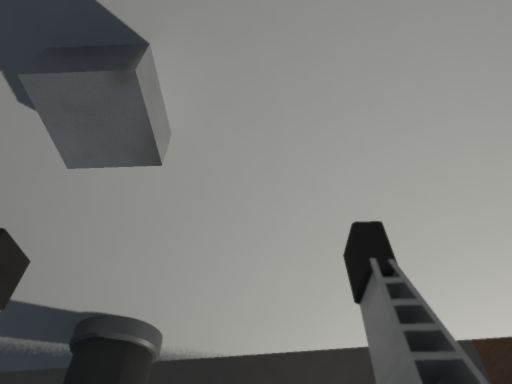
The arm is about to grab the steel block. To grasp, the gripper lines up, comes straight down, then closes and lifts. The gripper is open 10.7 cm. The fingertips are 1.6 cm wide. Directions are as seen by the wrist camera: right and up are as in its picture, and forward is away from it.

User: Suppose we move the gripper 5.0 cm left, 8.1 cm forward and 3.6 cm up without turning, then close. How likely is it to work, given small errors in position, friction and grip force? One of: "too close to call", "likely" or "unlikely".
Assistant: too close to call

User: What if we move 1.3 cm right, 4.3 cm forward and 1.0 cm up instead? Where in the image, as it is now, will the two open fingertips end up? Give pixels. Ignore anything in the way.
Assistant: (113, 208) and (351, 204)

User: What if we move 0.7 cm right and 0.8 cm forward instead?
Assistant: (55, 241) and (360, 236)

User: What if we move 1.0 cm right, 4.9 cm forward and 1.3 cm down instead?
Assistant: (111, 257) and (339, 253)

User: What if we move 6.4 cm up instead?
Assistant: (19, 49) and (346, 44)
